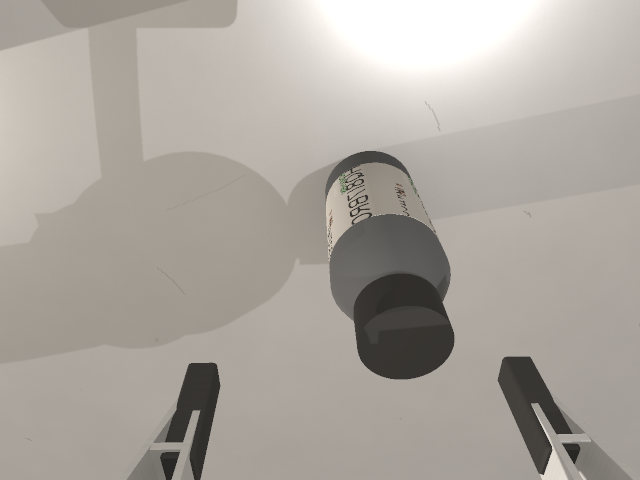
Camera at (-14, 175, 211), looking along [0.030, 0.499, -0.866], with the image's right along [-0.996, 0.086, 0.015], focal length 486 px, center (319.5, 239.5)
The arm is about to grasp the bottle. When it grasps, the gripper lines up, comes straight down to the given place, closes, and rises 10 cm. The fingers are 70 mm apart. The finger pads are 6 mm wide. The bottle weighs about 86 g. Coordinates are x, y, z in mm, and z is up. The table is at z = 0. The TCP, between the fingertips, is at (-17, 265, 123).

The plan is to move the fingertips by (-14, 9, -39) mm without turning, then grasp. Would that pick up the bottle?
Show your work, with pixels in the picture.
Open fingertips: (286, 302) and (499, 298)
Their height above the table: 83 mm
Way in: clear.
The fingers overlap it by 22 mm from their tips.
Width at the pads: 30 mm
Once gripped, the pads press on it about 25° from head-on.
Weight: about 86 g
Center of mass: (380, 241), 1 mm horizontally from the middle of where it's gripped
The pads can hold that.
Answer: Yes.

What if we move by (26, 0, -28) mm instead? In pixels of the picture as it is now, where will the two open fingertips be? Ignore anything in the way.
(149, 312) and (382, 307)

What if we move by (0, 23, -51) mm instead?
(254, 315) and (446, 311)
